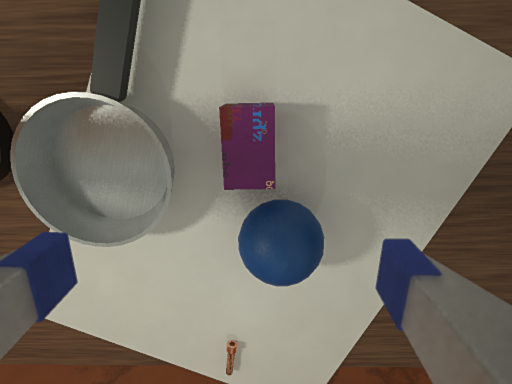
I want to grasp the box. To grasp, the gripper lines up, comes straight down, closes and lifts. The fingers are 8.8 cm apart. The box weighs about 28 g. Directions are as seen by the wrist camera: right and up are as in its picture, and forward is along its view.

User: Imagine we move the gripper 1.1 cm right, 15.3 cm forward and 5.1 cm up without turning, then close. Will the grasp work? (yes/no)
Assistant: yes

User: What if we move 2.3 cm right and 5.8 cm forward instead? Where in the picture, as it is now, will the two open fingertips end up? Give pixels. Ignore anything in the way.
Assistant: [191, 232] and [378, 236]

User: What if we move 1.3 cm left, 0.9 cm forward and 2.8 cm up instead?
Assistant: [50, 164] and [326, 168]
